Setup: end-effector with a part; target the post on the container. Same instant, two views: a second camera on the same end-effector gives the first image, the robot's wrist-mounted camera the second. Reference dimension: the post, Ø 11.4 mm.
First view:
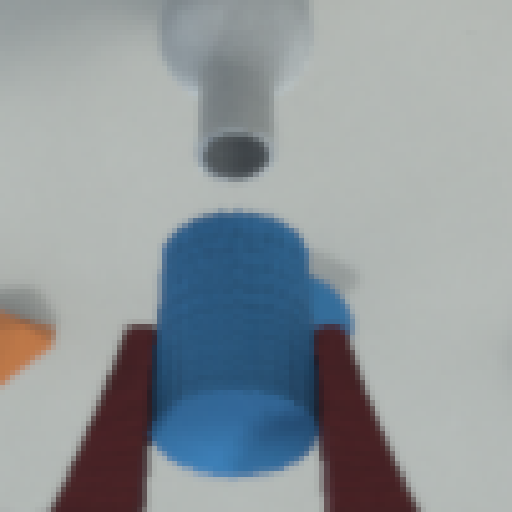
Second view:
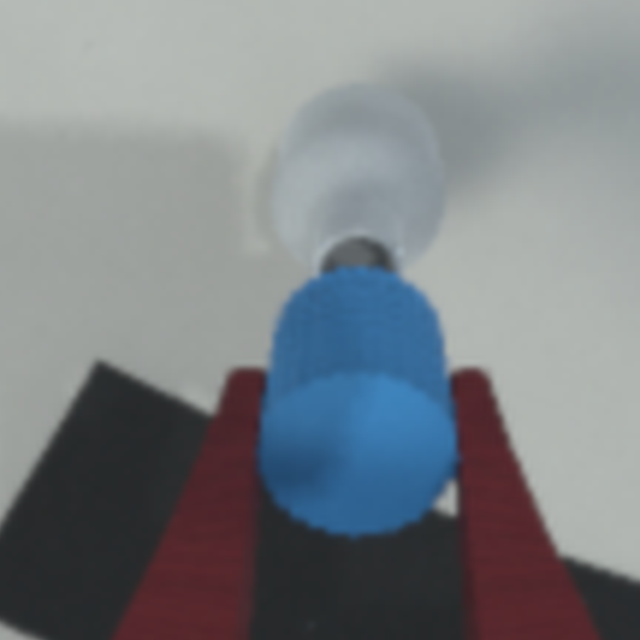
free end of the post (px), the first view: (236, 156)
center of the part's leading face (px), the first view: (235, 258)
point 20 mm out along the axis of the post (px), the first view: (235, 257)
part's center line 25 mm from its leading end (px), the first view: (235, 408)
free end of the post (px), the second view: (358, 270)
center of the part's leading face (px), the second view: (358, 339)
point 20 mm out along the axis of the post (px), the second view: (357, 331)
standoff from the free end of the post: 20.9 mm
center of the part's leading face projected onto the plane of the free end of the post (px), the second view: (358, 275)
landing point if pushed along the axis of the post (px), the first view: (236, 153)
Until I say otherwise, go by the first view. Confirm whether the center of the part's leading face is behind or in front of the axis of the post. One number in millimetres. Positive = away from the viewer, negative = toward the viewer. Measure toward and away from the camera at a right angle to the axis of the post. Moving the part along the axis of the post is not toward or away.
-0.7
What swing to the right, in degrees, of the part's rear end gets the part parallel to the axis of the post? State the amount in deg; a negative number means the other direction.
0
